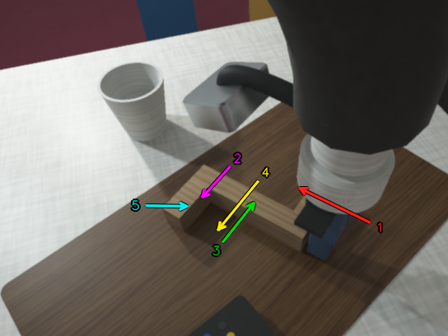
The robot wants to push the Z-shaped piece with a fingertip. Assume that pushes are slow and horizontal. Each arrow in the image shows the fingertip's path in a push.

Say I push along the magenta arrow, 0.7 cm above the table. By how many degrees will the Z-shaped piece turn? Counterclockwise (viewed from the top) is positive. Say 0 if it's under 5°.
21
